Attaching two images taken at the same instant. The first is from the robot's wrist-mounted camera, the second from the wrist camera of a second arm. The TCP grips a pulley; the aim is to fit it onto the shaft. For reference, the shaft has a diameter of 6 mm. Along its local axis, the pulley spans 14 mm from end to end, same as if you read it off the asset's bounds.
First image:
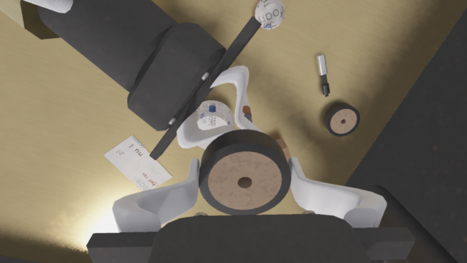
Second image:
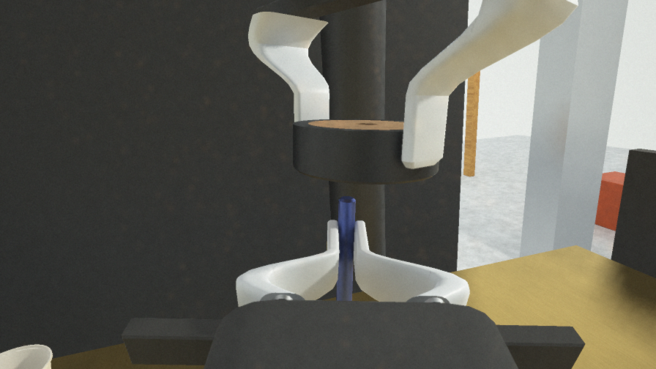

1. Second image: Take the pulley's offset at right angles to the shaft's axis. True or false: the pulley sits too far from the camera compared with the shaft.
False
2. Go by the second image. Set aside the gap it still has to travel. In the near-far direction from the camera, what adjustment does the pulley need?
Move it farther from the camera.
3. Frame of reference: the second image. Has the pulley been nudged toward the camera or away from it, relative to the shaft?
Toward it
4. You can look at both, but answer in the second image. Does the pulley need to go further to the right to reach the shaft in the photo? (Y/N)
N
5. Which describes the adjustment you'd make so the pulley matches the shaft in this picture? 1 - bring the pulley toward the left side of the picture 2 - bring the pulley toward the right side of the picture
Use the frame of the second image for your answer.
1
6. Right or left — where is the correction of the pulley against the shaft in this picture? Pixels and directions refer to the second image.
Left
